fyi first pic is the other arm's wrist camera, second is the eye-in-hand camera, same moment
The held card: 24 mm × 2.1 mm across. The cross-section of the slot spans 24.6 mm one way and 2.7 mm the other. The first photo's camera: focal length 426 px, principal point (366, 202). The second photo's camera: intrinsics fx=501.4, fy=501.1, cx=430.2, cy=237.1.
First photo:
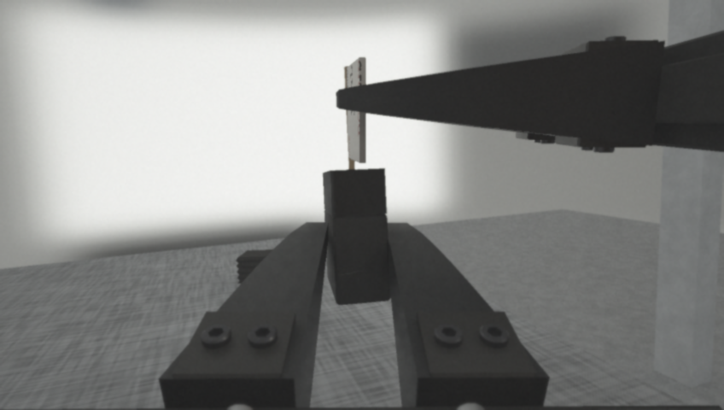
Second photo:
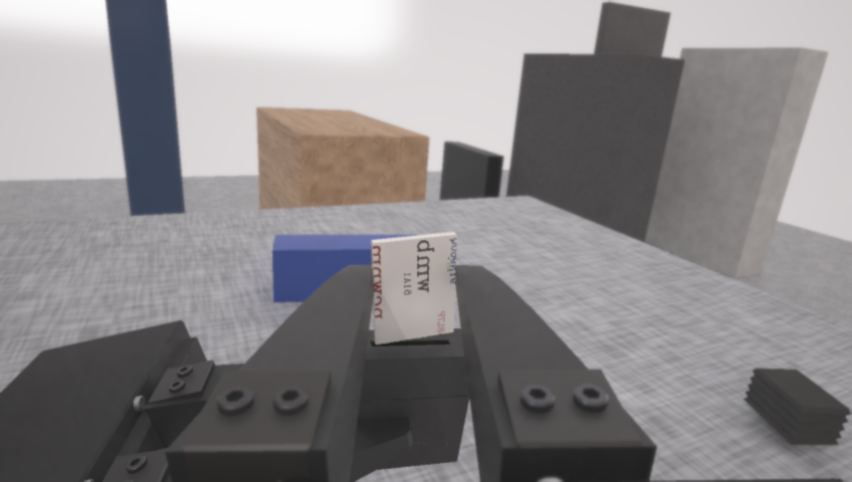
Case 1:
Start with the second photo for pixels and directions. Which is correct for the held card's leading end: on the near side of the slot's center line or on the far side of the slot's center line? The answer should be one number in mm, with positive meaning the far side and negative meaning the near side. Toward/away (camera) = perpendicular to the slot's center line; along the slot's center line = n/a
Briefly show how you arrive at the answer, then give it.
The second photo: leading end at (414, 336), slot at (411, 342)
The first photo: leading end at (356, 160), slot at (350, 170)
Let g be the gap along the axis, d the offset away from the second photo's camera, and s the offset to the right in the second photo
s ≈ 0.8 mm
In the second photo it looks 1.9 mm out along the axis: 0.87 g + 0.5 d = 1.9
In the first photo it looks 2.2 mm across the axis (right is positive): -0.98 d + 0.19 s = 2.2
Solving: g = 3.4 mm, d = -2.1 mm
Final answer: -2.1
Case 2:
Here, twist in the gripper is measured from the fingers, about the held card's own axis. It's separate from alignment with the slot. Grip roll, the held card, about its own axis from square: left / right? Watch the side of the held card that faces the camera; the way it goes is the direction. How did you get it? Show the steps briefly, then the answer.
Across its leading end, its midline runs from (375, 343) to (452, 330)
Square in the fingers, that would run from (374, 337) to (454, 336)
So it's rolled about 16° right
Final answer: Right
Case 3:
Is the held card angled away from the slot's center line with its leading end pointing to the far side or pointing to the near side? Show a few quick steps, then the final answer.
If it were straight, the held card would be seen about 61° from end-on
It's seen about 58° from end-on
Its back end leans 61 - 58 = 3° to the near side, so its leading end points to the far side
Final answer: Far side
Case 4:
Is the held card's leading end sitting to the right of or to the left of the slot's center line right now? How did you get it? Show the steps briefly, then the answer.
Leading end at (414, 336), slot at (411, 342)
Gap along the axis ≈ 3.4 mm
Pushed straight in, it lands at (413, 346)
Its miss has a component of 2.6 px right
Scale that way ≈ 3.3 px/mm
Offset = 2.6 / 3.3 = 0.8 mm
Final answer: Right
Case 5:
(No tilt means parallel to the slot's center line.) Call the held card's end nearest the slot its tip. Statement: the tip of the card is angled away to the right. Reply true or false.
true
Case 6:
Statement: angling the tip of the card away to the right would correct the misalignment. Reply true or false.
false
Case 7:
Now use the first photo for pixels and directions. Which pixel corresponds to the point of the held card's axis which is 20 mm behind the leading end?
(355, 99)
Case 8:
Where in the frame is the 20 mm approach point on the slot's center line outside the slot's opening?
(347, 111)
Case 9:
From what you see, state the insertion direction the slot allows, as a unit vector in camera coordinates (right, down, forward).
[0.04, 1.00, 0.05]
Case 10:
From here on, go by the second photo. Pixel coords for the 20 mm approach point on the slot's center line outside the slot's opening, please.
(419, 282)
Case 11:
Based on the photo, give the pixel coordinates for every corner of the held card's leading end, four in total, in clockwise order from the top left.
(374, 341), (451, 329), (453, 332), (375, 345)
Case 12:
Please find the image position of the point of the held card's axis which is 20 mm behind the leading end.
(414, 276)
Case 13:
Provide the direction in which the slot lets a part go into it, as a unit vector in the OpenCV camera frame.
[-0.14, 0.94, 0.31]
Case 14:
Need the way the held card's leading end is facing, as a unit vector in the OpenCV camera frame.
[-0.01, 0.93, 0.36]
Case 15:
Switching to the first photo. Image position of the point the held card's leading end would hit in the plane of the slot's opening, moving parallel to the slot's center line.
(356, 170)
